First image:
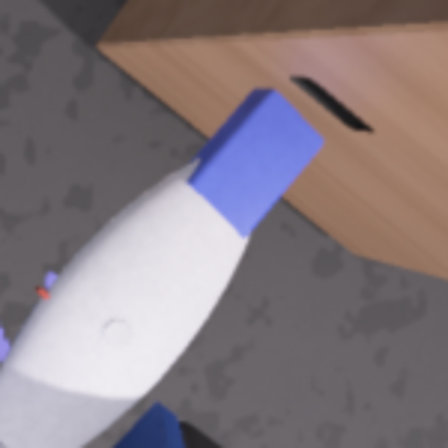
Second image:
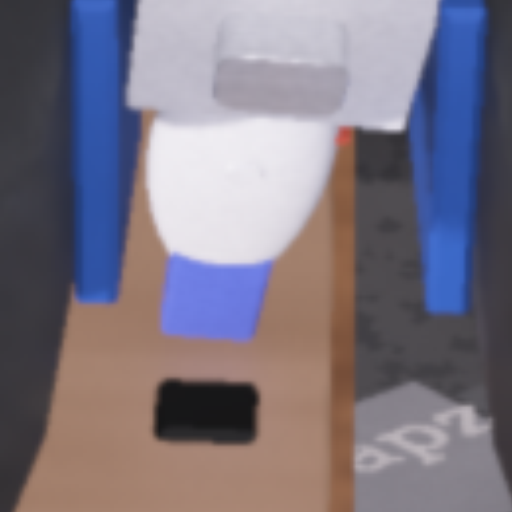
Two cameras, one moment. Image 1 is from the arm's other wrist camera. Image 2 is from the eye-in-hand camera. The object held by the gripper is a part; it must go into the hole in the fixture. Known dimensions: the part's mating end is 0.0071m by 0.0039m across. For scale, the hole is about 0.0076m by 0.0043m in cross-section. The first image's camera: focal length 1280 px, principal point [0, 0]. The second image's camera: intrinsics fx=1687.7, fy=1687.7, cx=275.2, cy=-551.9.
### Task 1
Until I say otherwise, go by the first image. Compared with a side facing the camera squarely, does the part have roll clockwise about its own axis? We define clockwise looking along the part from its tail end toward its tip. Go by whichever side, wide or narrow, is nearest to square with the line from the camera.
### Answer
Yes

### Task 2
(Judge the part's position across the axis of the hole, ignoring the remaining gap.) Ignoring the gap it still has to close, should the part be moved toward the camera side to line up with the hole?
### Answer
Yes

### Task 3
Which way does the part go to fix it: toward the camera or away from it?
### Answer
Toward the camera, 6.1 mm.

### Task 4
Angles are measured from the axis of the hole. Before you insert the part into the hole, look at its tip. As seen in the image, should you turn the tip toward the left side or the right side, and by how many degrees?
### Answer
The left side, 5.9 degrees

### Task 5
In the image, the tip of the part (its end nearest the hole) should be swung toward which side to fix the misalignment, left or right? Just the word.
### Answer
left

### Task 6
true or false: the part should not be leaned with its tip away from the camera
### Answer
true

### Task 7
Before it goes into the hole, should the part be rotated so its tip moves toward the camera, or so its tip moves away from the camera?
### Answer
It should be rotated so its tip moves toward the camera.

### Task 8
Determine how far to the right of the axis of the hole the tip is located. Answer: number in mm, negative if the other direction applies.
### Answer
-2.4

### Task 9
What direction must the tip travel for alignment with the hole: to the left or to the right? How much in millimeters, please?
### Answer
2.4 mm right

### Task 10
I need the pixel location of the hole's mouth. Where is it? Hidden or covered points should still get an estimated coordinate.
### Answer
[331, 104]

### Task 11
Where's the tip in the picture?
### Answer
[290, 113]

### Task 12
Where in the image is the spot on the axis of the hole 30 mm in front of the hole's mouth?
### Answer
[126, 410]

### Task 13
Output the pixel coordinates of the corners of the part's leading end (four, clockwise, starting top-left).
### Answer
[253, 85], [272, 86], [327, 142], [307, 140]

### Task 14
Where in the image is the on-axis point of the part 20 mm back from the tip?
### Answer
[143, 286]

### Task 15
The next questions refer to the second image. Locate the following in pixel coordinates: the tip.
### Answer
[208, 312]

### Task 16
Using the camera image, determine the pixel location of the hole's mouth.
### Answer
[206, 411]

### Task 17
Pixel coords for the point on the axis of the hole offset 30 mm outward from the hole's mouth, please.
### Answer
[199, 196]

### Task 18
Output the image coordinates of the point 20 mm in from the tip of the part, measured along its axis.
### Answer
[237, 173]

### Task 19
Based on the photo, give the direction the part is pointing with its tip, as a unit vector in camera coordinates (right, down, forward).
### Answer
[-0.12, 0.79, 0.61]

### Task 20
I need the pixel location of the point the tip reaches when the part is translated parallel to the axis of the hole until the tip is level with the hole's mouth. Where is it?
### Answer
[208, 319]

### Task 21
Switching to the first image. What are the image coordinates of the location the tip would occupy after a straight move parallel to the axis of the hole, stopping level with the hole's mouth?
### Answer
[296, 104]

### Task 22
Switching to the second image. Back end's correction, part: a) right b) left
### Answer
b

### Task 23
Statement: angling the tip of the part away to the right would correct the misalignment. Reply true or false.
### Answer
true
